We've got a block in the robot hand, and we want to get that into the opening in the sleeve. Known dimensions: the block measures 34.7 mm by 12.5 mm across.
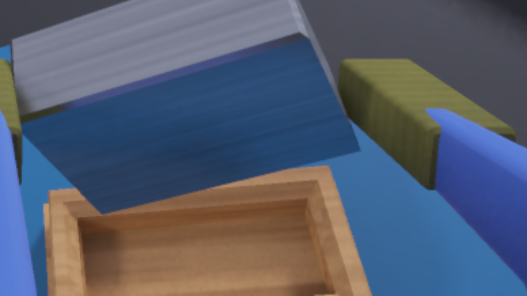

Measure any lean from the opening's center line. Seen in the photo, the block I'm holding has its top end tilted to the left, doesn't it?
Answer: Yes
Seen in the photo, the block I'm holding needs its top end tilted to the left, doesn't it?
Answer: No
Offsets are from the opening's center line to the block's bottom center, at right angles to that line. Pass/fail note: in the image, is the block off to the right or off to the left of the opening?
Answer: Off to the right
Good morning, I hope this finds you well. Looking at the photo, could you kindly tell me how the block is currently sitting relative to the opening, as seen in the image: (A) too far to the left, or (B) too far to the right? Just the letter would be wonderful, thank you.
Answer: B
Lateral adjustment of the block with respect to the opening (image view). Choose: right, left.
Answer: Left
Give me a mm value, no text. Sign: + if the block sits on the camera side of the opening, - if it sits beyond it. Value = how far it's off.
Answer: -4
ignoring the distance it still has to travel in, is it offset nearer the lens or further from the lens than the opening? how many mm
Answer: further from the lens, 4 mm
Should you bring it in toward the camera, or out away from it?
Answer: In toward the camera
